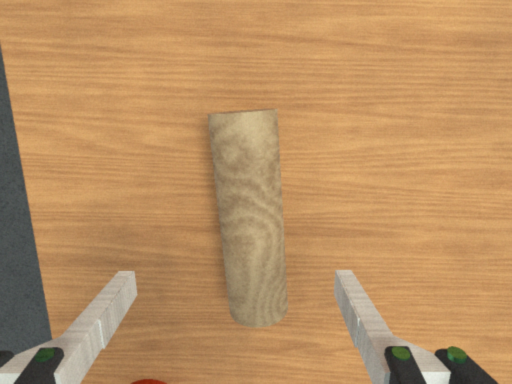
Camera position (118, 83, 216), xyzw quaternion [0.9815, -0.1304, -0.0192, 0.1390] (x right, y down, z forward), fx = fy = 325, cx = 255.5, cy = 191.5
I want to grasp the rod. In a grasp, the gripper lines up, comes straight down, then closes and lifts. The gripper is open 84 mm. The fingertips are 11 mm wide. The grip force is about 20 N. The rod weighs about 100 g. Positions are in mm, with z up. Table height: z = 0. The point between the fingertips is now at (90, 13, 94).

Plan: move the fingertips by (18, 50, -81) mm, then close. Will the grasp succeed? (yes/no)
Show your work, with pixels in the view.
Open fingertips: (180, 135) and (316, 134)
Their height above the table: 13 mm
Way in: clear.
The fingers overlap it by 27 mm from their tips.
Width at the pads: 40 mm
Once gripped, the pads press on it head-on.
Weight: about 100 g
Center of mass: (251, 218), 52 mm horizontally from the middle of where it's gripped
The pads can hold that.
Answer: yes

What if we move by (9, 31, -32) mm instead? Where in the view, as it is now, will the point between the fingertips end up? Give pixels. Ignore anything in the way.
(238, 189)

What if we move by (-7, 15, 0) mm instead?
(209, 255)
